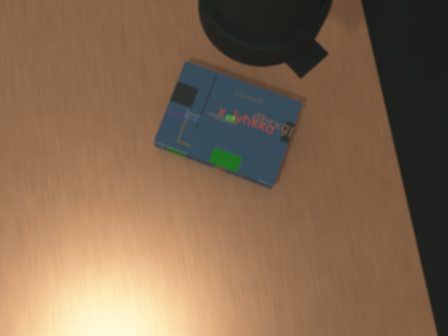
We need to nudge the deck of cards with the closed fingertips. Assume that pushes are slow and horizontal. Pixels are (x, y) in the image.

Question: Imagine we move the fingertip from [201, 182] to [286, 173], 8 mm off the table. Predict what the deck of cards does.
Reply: It slides, and turns counterclockwise by about 15° (seen from above).
